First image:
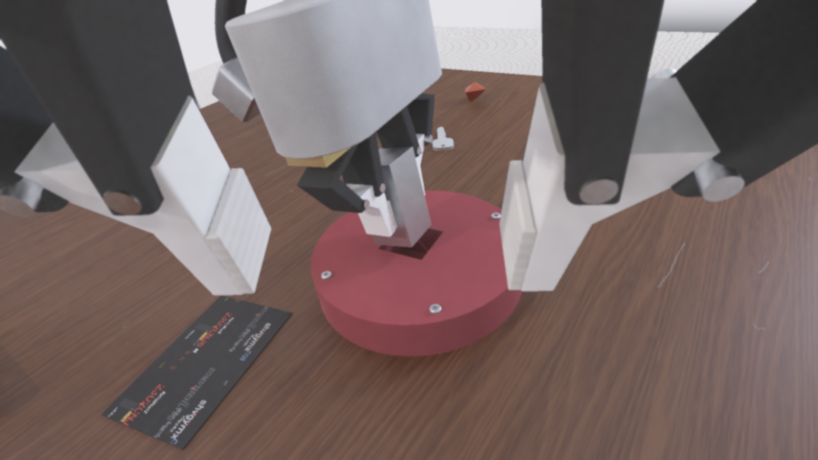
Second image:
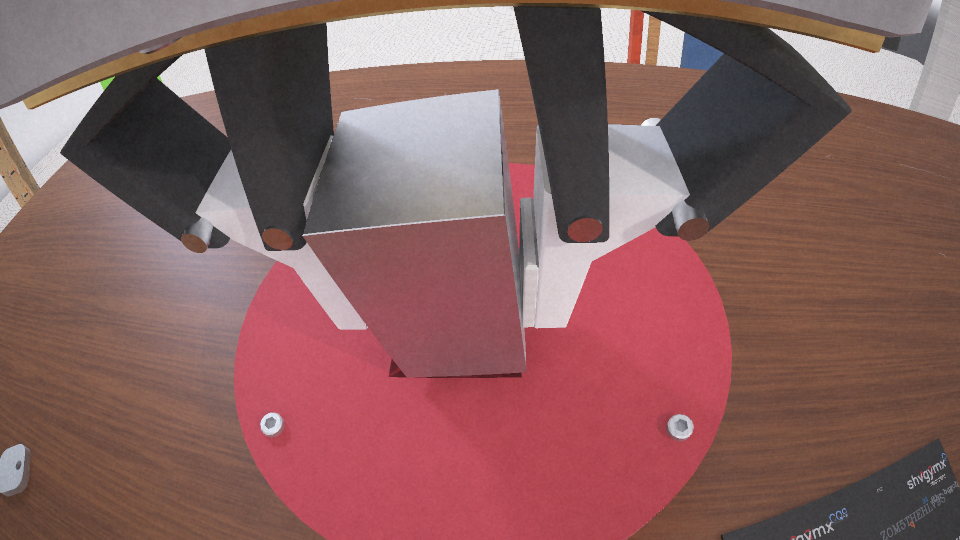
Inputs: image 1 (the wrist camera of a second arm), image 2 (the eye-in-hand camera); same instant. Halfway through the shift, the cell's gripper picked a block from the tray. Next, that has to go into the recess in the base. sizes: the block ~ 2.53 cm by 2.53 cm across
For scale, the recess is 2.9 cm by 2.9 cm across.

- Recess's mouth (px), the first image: (411, 240)
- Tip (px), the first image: (403, 234)
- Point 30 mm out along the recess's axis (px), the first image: (405, 197)
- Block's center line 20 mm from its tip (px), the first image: (395, 204)
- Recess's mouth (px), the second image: (458, 324)
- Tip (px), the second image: (466, 321)
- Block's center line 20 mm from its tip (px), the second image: (448, 272)
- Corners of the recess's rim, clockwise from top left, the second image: (406, 279), (519, 276), (521, 377), (388, 377)
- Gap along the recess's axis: 5.0 mm
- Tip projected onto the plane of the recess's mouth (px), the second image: (468, 335)
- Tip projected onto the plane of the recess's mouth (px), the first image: (404, 241)

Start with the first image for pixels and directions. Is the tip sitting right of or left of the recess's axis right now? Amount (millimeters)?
Left, 4.1 mm

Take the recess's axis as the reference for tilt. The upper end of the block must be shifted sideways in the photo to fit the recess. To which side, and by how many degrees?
Right, 7°

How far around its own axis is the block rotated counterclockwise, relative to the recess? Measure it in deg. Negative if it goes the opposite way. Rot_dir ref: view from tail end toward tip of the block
1

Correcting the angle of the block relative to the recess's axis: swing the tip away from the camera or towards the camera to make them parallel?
Away

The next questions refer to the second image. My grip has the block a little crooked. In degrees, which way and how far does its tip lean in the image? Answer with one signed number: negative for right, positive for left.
-5°

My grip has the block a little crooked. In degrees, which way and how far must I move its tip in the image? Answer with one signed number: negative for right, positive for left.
5°
